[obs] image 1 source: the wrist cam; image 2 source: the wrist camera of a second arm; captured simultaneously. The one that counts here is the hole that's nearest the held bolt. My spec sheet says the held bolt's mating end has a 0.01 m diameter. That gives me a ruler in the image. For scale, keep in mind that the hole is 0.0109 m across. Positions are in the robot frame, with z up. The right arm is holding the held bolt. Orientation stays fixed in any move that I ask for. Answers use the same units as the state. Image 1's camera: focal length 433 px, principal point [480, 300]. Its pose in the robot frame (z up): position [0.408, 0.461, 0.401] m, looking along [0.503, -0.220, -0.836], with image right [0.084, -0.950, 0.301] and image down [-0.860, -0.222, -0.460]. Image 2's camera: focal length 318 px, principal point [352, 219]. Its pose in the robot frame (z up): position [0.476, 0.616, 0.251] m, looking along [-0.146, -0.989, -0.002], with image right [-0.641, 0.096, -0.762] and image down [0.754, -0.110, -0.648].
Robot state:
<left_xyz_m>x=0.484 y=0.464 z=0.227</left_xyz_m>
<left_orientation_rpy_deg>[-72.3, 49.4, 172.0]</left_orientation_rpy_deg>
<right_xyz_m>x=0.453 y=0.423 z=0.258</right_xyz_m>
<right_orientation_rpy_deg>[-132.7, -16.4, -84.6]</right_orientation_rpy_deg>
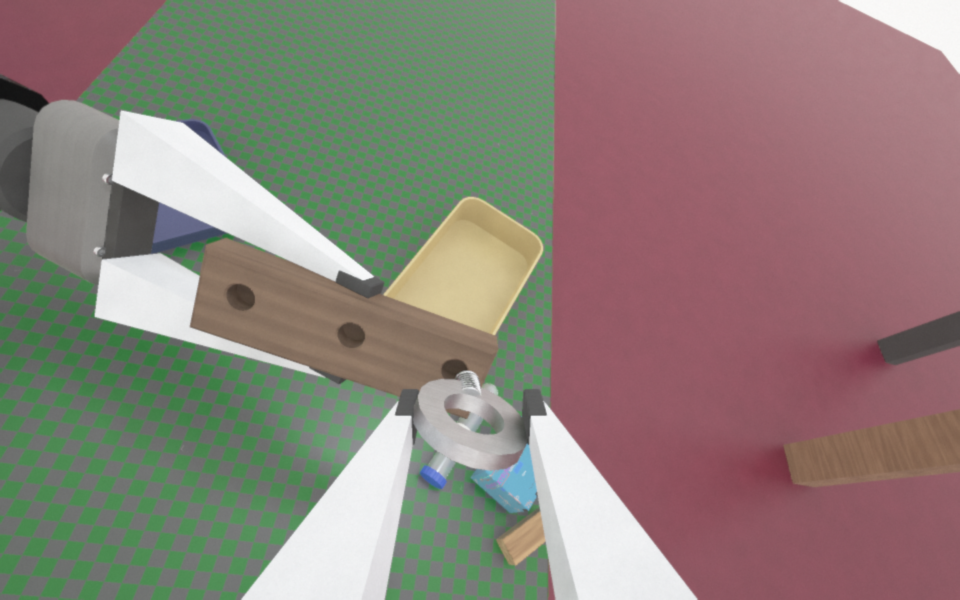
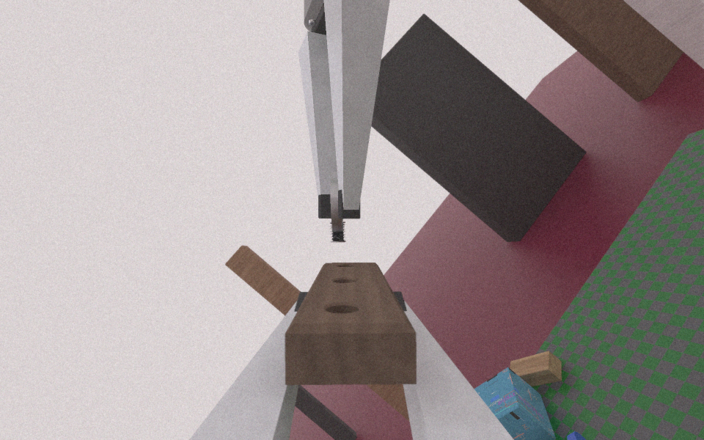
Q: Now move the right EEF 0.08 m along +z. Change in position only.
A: x=0.000 y=0.000 z=0.080
